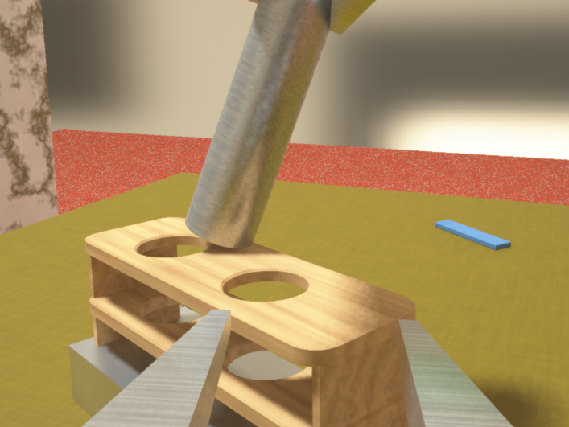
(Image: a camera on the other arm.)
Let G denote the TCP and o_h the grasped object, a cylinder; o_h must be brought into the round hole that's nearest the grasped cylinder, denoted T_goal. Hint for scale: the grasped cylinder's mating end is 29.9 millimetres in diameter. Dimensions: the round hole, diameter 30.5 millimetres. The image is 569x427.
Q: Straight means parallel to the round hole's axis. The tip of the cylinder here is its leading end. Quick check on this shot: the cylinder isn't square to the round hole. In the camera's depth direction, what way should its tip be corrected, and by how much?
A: Toward the camera, 7.2°
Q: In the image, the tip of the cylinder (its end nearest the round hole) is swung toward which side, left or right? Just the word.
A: left
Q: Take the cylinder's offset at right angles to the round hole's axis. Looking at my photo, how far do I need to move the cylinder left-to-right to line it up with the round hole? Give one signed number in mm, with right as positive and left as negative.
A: -19.3 mm
